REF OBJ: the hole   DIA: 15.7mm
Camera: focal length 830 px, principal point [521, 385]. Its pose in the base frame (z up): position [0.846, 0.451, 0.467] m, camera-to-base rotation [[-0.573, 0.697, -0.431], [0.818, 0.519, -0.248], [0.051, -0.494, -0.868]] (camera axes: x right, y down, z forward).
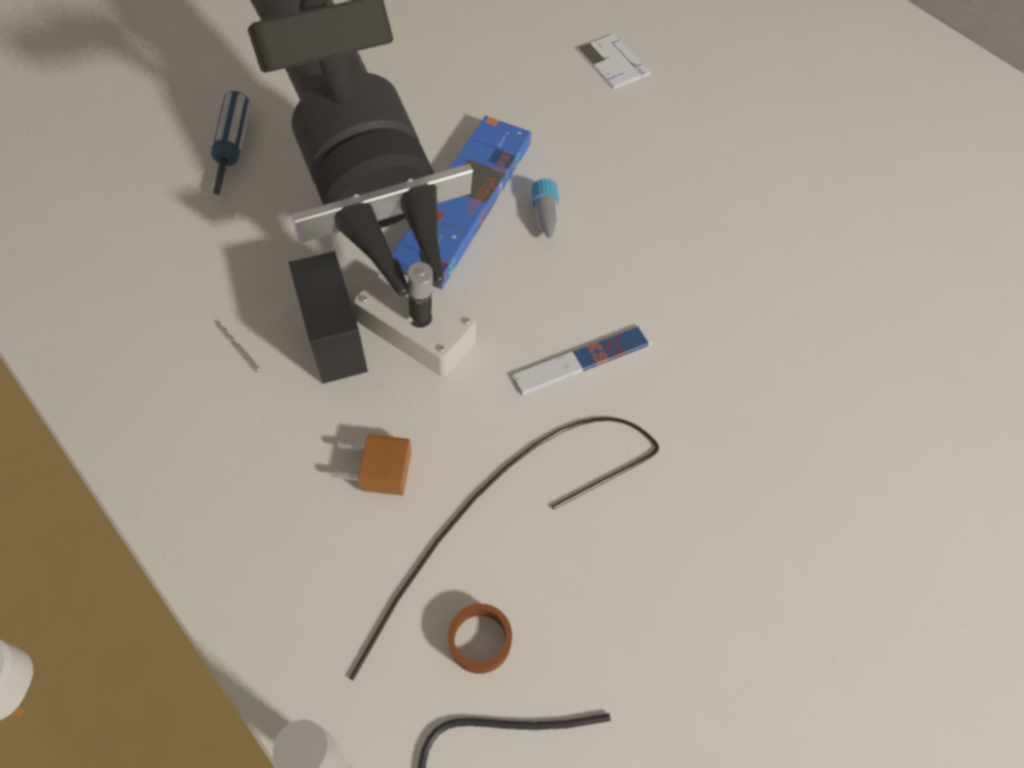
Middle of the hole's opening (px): [420, 317]
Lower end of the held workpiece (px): [420, 312]
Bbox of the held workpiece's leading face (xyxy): [408, 302, 431, 322]
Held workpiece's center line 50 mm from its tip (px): [420, 272]
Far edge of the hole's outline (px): [419, 307]
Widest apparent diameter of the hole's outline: 25 px
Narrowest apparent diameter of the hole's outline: 20 px
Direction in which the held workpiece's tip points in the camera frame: [-0.11, 0.38, 0.92]
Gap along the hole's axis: 7 mm
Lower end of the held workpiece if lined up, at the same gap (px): [419, 311]
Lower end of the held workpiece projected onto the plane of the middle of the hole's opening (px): [420, 318]

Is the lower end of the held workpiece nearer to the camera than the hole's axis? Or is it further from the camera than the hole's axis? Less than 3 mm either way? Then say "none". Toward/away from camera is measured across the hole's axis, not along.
none

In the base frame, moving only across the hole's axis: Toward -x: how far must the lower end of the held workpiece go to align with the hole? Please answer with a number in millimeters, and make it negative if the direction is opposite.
0

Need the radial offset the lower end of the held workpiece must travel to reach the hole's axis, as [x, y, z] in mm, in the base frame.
[-0.5, -0.8, 0.0]

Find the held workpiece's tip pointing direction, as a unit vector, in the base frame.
[-0.07, -0.12, -0.99]

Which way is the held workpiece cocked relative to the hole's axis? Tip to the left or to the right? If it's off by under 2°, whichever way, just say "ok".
Left

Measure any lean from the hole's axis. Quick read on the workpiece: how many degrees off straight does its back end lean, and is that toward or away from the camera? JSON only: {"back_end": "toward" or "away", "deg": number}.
{"back_end": "toward", "deg": 7}

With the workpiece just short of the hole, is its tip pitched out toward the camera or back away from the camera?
Back away from the camera
